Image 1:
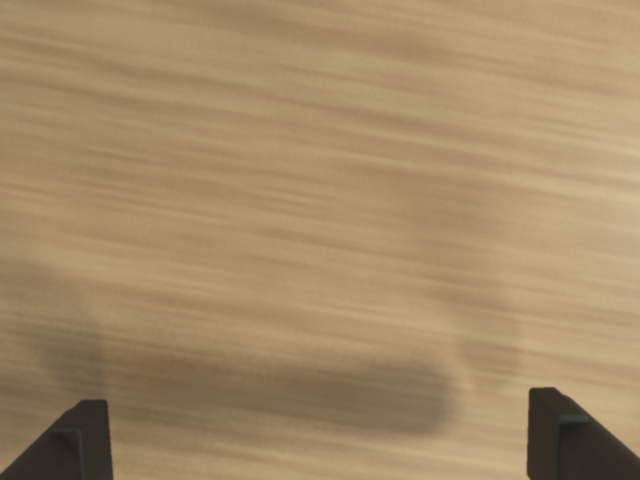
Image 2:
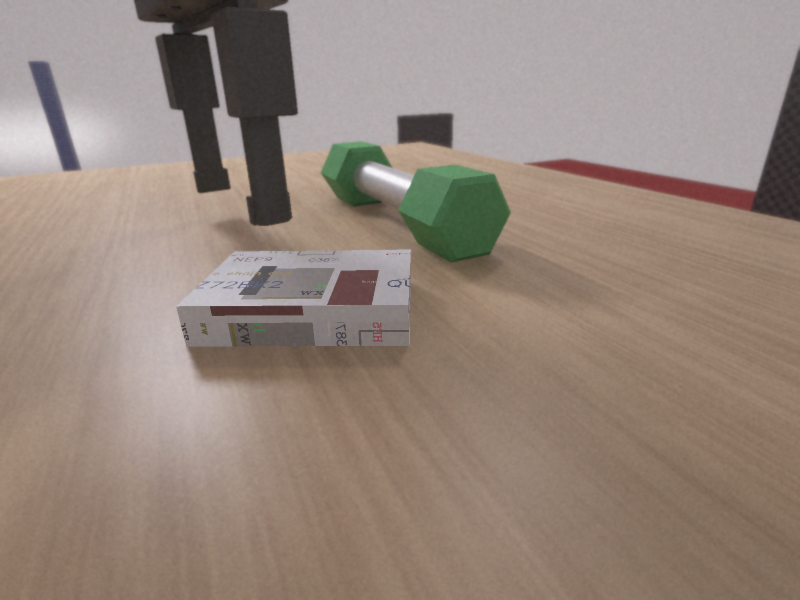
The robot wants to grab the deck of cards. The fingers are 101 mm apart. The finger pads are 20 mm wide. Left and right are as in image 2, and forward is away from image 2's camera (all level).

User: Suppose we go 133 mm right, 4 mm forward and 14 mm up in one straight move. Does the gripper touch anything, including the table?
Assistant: Yes.
